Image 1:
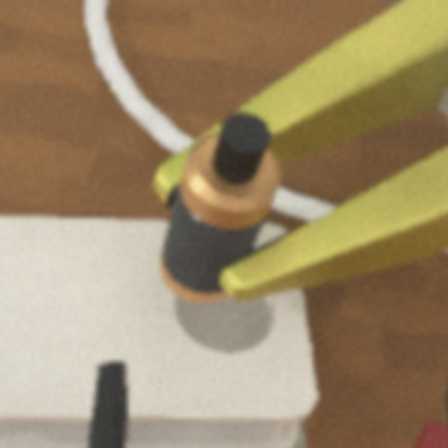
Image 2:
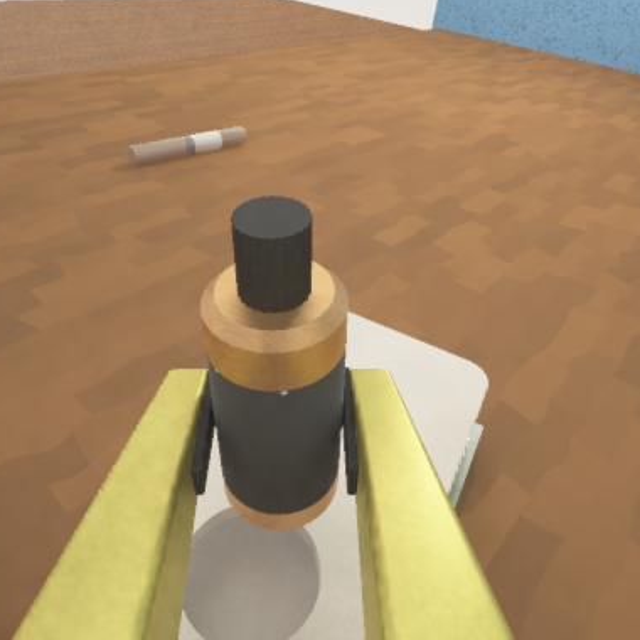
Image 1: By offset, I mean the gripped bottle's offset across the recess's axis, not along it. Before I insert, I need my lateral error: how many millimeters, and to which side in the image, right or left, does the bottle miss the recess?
9.1 mm, left
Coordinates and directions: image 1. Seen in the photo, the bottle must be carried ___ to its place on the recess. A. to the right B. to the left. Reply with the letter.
A
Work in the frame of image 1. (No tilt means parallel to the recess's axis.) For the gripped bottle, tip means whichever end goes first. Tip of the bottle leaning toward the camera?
No
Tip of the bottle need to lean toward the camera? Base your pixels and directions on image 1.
Yes
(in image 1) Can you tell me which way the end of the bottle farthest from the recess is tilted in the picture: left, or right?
Right
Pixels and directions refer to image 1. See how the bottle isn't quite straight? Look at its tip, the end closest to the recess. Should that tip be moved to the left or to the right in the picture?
Right
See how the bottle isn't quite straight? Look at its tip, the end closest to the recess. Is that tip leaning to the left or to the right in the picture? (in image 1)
Left
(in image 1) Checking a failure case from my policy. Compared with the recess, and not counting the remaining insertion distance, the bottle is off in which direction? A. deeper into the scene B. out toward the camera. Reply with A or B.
B
